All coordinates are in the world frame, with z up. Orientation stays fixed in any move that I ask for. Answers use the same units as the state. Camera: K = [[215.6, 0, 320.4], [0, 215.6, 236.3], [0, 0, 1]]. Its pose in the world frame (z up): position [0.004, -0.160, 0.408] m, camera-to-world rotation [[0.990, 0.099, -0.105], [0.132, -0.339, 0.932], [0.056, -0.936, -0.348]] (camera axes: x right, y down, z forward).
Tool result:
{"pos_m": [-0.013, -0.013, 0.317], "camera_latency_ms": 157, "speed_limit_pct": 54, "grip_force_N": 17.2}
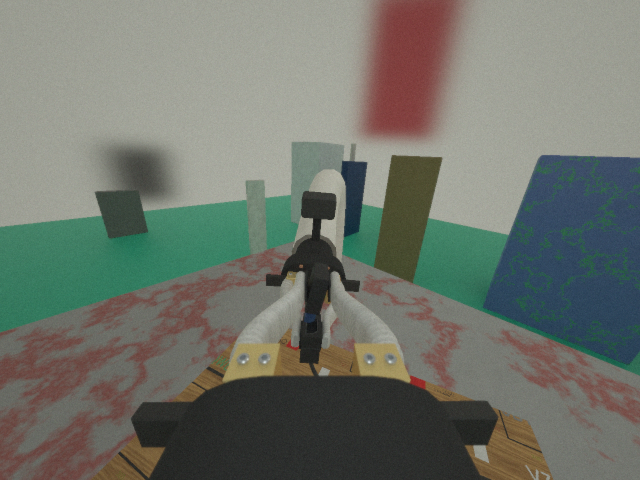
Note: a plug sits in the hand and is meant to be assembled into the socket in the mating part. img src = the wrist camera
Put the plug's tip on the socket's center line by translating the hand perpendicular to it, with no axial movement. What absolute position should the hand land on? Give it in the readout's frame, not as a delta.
[-0.011, -0.005, 0.317]

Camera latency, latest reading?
157 ms
